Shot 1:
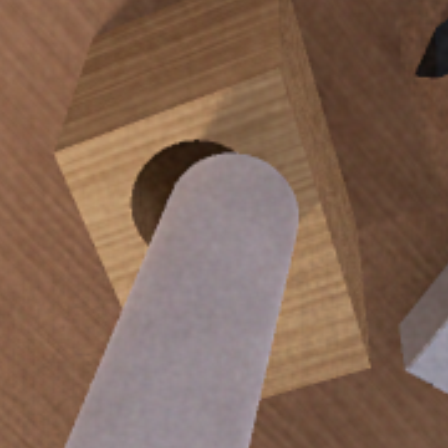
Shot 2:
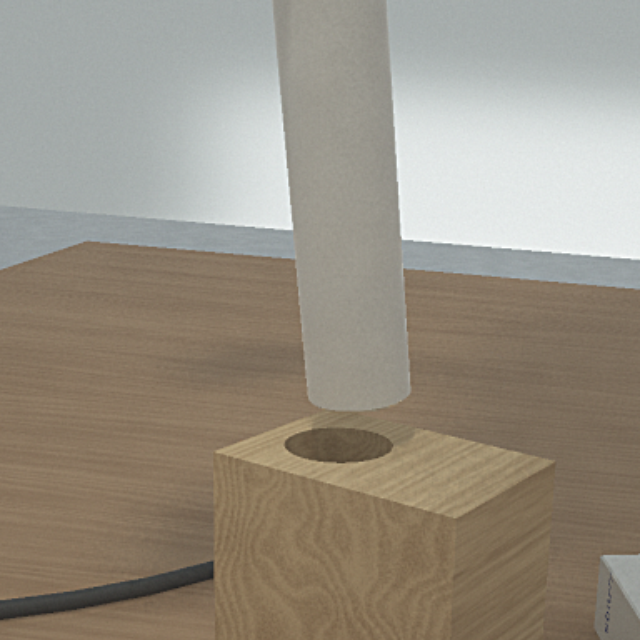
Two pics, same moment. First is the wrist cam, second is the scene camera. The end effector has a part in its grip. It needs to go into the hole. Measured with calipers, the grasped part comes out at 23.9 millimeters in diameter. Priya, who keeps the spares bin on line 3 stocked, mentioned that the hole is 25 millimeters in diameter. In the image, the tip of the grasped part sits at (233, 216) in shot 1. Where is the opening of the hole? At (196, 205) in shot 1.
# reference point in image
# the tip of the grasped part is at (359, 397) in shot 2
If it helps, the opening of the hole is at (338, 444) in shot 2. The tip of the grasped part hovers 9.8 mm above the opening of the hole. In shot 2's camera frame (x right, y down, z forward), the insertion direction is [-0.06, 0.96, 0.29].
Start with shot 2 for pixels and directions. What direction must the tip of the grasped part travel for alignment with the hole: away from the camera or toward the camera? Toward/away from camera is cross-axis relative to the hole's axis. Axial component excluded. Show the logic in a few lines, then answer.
Shot 2: tip at (359, 397), hole at (338, 444)
Shot 1: tip at (233, 216), hole at (196, 205)
Let g be the gap along the axis, d the offset away from shot 2's camera, and s the offset to the right in shot 2
s ≈ 4.6 mm
In shot 2 it looks 11.2 mm out along the axis: 0.95 g + 0.33 d = 11.2
In shot 1 it looks 1.2 mm out along the axis: 0.42 g - 0.8 d + 0.42 s = 1.2
Solving: g = 9.7 mm, d = 6.0 mm
Answer: Toward
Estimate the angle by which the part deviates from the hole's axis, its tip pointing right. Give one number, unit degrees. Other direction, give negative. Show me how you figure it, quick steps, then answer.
Tip at (359, 397)
50 mm back along its center line: (343, 184)
If it were straight, that would be at (365, 182)
The difference has a component of 22.0 px left
At about 4.55 px/mm, that's 22.0 / 4.55 = 4.8 mm
Its rear end leans asin(4.8 / 50) = 6° that way, so its tip points right
Answer: 6
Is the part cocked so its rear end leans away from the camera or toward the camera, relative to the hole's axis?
Toward
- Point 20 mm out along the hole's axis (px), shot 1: (190, 254)
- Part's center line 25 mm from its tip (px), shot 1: (212, 280)
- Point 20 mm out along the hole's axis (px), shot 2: (340, 361)
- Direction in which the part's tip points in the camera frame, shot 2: [0.03, 0.94, 0.34]
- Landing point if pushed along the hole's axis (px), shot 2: (358, 436)
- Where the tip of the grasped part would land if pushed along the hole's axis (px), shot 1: (234, 192)
